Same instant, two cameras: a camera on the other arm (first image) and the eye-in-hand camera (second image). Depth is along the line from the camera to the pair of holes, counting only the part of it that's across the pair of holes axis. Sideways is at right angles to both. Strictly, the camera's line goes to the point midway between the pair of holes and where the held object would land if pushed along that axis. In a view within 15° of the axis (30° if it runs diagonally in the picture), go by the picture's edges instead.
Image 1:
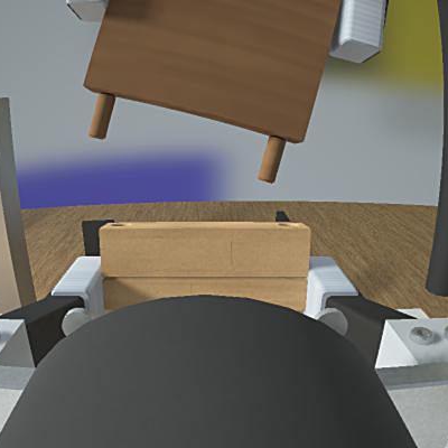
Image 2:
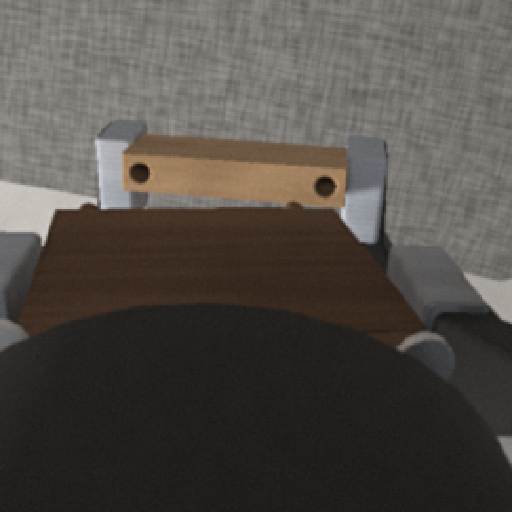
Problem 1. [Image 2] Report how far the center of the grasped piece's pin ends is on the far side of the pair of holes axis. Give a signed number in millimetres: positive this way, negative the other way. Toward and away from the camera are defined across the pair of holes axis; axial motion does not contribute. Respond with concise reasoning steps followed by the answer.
Image 2: leading end at [191, 210], pair of holes at [231, 179]
Image 1: leading end at [180, 158], pair of holes at [204, 223]
Let g be the gap along the axis, d the offset away from image 2's camera, and s the offset to the right in image 2
s ≈ -4.3 mm
In image 2 it looks 10.3 mm out along the axis: 0.29 g + 0.96 d + 0.04 s = 10.3
In image 1 it looks 17.1 mm out along the axis: 0.99 g - 0.12 d - 0.06 s = 17.1
Solving: g = 17.7 mm, d = 5.6 mm
Answer: 5.6
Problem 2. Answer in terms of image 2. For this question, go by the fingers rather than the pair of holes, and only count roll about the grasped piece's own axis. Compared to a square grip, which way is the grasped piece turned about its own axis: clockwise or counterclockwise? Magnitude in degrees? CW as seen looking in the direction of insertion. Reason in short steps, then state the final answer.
Across its leading end, its midline runs from [78, 211] to [302, 210]
Square in the fingers, that would run from [78, 211] to [302, 210]
So it's rolled about 0°
Answer: 0°
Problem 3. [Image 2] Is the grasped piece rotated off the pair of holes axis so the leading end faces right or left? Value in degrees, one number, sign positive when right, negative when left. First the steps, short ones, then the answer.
Leading end at [191, 210]
30 mm back along its center line: [203, 261]
If it were straight, that would be at [160, 259]
The difference has a component of 38.1 px right
At about 5.43 px/mm, that's 38.1 / 5.43 = 7.0 mm
Its rear end leans asin(7.0 / 30) = 13° that way, so its leading end points left
Answer: -13
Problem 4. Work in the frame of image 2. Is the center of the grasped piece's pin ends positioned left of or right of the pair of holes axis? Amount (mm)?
left, 4.3 mm
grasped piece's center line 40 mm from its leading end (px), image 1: [220, 17]
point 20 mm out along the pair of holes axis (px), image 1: [204, 149]
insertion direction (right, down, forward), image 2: [0.15, -0.40, 0.91]
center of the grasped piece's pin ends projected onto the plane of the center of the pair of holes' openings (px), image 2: [205, 188]
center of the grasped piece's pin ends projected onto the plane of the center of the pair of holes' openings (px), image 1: [180, 225]
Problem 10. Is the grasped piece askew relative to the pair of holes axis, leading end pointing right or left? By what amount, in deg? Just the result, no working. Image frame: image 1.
left, 15°
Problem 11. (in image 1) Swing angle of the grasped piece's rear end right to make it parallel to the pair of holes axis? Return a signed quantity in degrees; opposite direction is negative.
-15
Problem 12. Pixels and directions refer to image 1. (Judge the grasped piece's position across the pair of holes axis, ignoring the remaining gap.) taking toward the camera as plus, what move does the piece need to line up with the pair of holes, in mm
-2.7 mm
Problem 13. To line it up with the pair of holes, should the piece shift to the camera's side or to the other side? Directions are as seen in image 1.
the other side
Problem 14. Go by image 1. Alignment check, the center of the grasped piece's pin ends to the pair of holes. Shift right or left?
right
